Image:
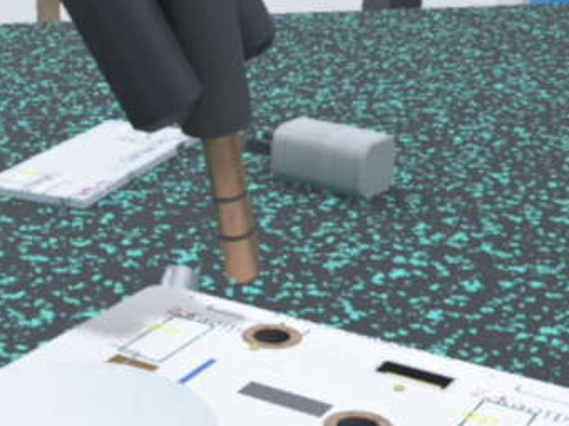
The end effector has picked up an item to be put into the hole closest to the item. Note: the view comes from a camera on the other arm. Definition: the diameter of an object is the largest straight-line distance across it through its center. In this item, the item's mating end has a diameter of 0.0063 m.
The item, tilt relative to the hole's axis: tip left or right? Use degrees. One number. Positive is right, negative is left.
+10

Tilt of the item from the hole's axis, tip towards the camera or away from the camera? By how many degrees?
Away, 11°

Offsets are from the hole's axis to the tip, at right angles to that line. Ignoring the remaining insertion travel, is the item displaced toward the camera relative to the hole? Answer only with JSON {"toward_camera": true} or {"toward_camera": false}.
{"toward_camera": false}

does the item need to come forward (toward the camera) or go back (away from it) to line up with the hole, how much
forward, 4 mm

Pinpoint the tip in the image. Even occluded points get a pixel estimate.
(244, 275)

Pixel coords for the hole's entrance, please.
(271, 336)

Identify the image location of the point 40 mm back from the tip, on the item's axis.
(206, 64)

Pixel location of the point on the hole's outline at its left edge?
(252, 335)

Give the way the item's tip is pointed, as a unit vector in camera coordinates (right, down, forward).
[0.18, 0.80, 0.57]

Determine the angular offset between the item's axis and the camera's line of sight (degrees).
58°

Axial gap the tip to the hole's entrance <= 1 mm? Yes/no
No

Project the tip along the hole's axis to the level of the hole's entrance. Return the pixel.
(243, 326)
